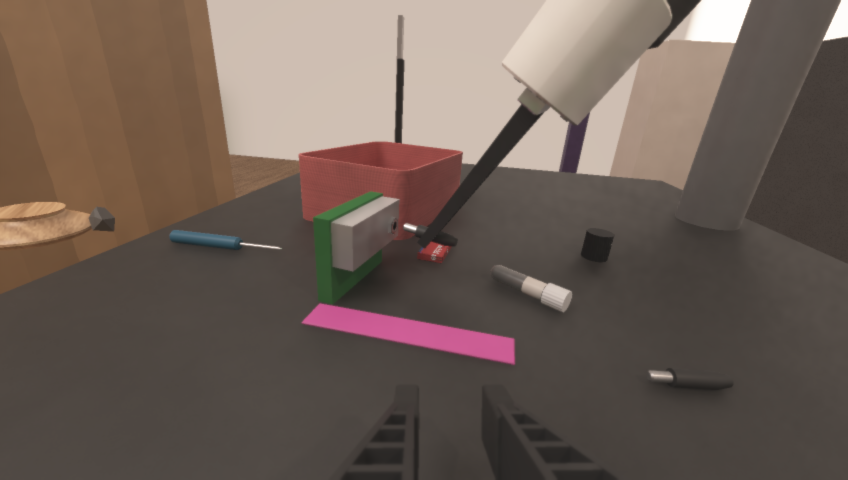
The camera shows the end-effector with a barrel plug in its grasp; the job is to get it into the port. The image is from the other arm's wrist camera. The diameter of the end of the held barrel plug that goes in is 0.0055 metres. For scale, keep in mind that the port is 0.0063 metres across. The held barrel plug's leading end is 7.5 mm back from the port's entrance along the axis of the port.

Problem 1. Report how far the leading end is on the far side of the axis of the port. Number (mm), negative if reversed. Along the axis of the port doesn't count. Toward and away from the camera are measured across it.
-0.3
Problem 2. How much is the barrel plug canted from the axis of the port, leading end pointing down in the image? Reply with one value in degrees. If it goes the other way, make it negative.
-6
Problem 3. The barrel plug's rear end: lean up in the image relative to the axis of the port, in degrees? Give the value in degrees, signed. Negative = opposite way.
-6
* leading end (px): (404, 226)
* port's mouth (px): (394, 225)
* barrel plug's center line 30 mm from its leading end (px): (442, 238)
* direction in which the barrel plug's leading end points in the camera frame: [-0.89, -0.29, 0.34]
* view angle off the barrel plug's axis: 66 degrees
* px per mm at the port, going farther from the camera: 0.5
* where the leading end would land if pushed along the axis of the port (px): (394, 224)
